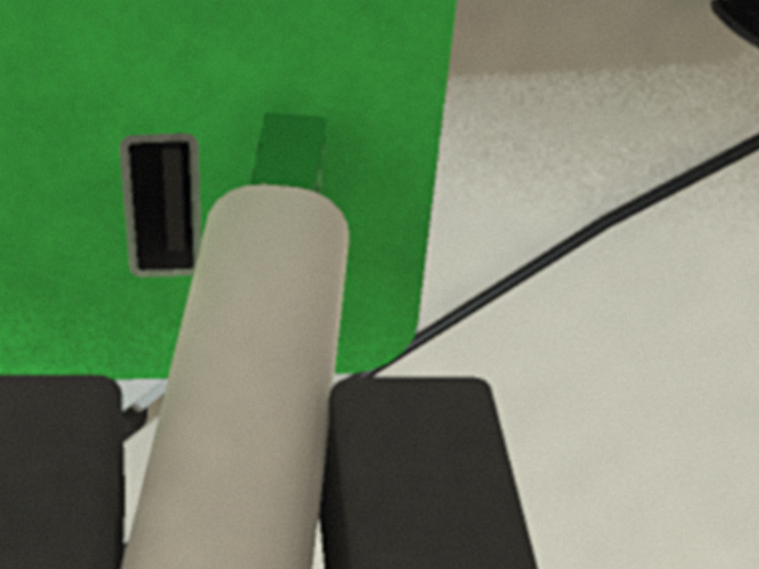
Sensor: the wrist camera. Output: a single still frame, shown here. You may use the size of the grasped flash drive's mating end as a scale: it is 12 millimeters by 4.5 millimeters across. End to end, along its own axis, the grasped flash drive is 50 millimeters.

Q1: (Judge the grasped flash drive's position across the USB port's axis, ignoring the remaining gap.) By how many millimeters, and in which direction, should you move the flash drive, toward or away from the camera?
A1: 3 mm away from the camera
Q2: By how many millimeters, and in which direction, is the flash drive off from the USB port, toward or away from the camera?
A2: 3 mm toward the camera
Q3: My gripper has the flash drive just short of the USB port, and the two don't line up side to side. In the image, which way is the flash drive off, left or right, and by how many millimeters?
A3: Right, 10 mm
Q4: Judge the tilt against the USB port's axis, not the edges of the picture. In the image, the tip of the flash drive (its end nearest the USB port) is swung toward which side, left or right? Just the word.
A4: right
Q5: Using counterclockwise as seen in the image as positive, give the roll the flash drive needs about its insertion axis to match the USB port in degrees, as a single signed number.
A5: 2
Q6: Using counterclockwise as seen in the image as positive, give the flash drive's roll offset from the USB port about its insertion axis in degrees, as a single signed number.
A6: -2
